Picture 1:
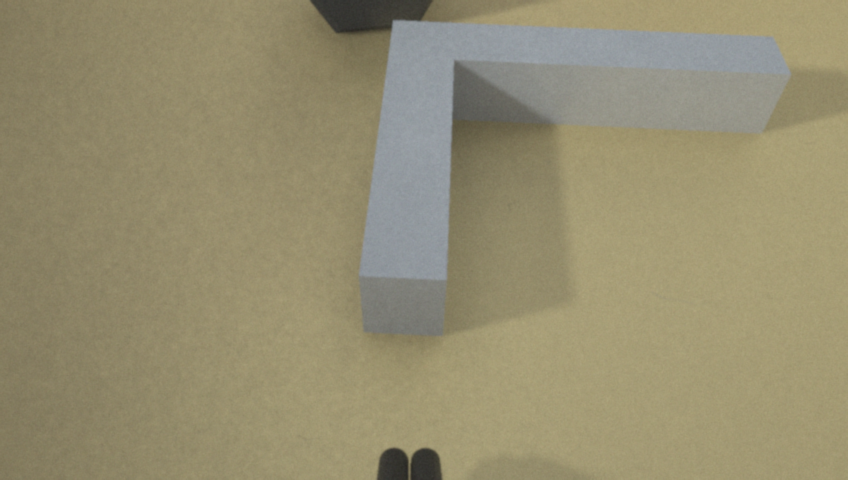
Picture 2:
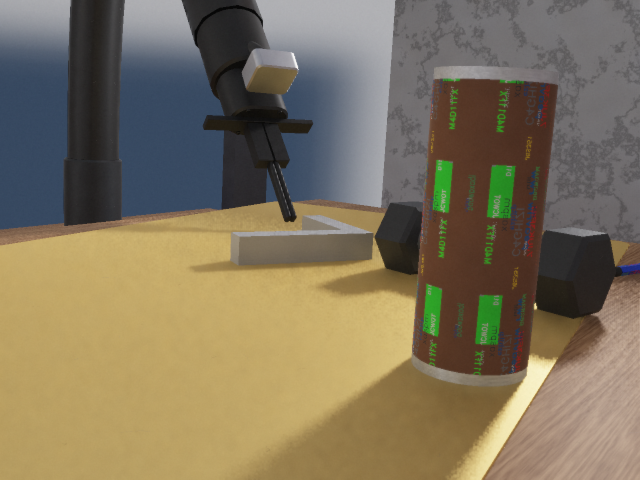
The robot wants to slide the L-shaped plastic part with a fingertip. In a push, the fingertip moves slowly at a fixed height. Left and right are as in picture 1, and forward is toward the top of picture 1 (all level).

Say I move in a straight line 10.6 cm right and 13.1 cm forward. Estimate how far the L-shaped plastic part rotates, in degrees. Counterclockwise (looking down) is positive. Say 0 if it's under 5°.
14
